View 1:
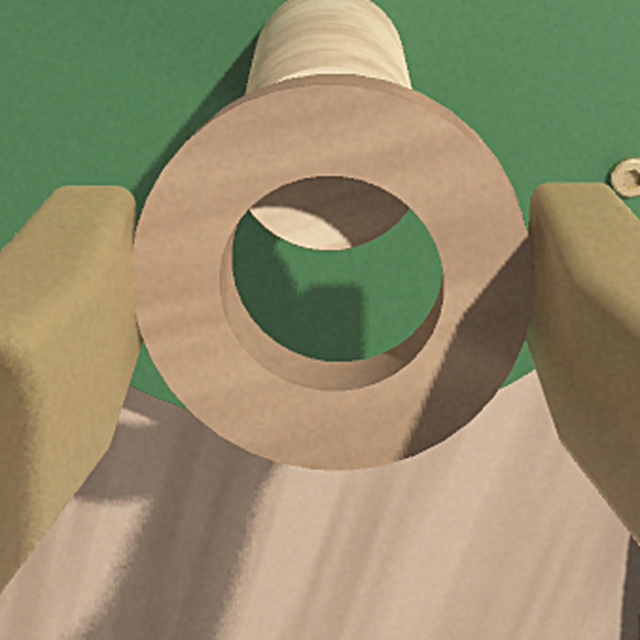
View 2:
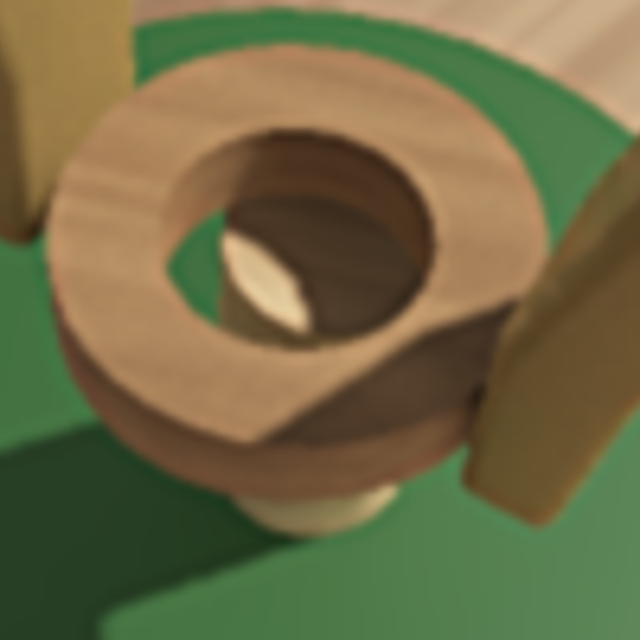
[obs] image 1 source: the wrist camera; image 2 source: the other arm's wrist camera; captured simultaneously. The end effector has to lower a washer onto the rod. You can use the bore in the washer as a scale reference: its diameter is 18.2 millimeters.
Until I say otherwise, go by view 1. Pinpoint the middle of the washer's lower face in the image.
[337, 262]

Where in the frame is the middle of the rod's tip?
[329, 161]

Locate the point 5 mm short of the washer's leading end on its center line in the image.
[332, 279]

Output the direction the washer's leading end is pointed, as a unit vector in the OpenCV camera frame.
[0.04, -0.27, 0.96]

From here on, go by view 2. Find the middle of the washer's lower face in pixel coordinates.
[292, 300]

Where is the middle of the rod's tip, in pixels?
[339, 231]

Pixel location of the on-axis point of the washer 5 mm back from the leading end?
[296, 253]

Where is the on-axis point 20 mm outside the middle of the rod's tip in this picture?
[364, 60]

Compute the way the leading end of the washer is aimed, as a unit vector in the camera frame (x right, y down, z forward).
[-0.01, 0.43, 0.90]

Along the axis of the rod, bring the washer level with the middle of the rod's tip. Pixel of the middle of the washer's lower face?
[289, 323]

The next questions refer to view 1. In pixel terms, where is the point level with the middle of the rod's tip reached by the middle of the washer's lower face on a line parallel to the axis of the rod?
[336, 248]

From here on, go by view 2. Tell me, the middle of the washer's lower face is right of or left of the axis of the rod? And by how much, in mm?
Left, 2.7 mm

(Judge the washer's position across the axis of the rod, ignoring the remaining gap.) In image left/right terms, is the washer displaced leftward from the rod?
Yes

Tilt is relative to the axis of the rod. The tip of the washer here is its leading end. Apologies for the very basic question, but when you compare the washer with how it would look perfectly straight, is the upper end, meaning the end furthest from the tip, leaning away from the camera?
Yes

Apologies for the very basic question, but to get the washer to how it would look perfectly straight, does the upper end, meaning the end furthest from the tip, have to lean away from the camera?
No

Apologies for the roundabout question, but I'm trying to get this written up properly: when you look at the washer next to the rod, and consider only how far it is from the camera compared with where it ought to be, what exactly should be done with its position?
Move it farther from the camera

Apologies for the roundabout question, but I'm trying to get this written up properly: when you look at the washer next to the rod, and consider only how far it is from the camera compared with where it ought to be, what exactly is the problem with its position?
It's too close to the camera

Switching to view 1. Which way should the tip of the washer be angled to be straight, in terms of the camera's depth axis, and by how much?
Toward the camera, 6.6°
